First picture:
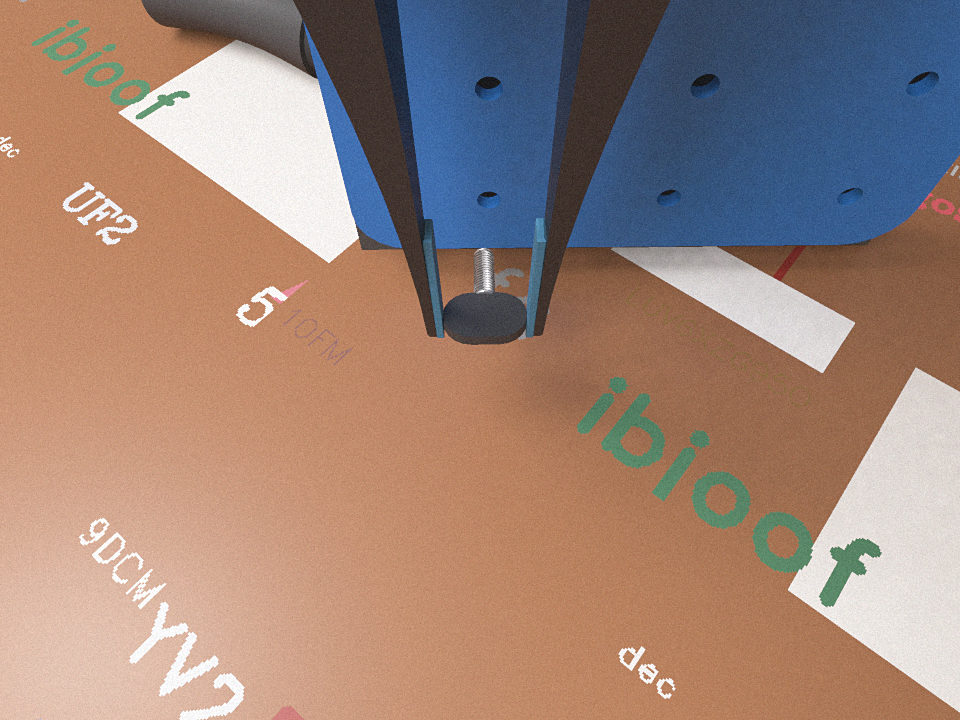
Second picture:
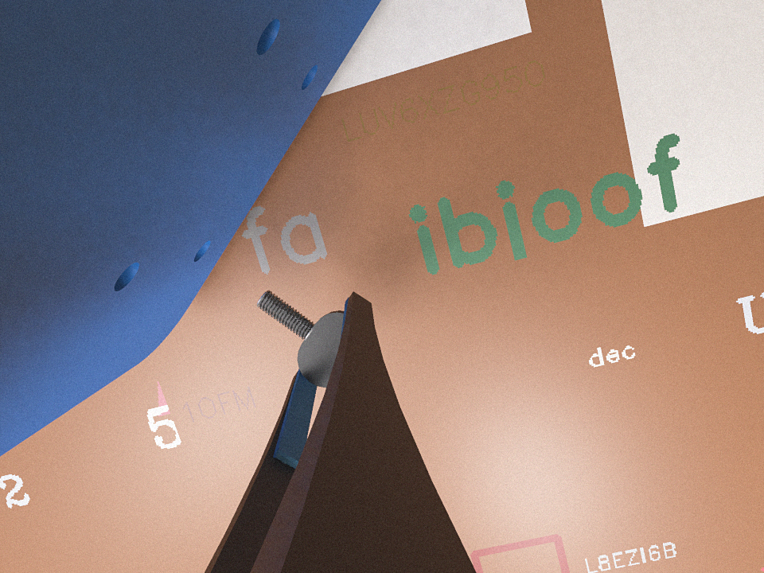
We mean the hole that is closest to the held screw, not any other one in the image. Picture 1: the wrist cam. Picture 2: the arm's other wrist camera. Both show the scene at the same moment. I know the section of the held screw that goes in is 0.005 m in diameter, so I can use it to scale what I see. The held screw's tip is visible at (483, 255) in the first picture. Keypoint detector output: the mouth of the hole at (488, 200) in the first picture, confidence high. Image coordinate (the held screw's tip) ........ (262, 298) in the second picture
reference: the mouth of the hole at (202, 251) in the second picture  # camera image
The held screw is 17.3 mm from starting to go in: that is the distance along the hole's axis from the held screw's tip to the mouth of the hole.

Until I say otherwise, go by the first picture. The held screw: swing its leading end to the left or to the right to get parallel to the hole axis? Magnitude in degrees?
0.5° right

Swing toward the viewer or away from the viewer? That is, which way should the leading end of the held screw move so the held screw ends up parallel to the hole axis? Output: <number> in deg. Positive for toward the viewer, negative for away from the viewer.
7.0

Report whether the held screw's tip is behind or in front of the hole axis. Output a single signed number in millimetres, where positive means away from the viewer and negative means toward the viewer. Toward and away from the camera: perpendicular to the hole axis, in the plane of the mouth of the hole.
0.7

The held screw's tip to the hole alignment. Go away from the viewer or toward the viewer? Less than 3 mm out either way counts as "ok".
ok
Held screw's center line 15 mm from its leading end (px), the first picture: (484, 300)
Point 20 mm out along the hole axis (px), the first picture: (489, 261)
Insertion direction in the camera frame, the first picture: [0.00, -0.86, 0.51]
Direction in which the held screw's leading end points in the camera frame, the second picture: [-0.81, -0.58, 0.06]
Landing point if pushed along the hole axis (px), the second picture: (200, 255)
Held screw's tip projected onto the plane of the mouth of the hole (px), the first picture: (483, 202)

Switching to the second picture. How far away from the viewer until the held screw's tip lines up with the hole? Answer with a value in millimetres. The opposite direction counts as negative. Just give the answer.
-1.1

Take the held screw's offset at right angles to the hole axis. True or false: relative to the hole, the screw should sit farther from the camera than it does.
False

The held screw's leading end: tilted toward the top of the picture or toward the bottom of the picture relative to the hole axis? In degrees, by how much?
1.8° up

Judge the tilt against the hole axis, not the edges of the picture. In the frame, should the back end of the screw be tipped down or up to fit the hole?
up
